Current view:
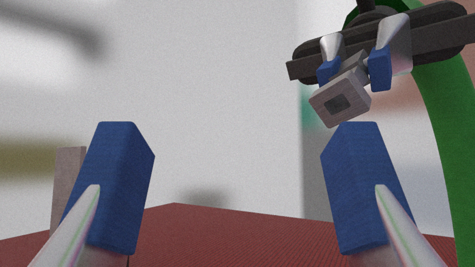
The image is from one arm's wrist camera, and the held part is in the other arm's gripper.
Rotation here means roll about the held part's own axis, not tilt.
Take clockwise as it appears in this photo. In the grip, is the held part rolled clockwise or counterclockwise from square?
Counterclockwise
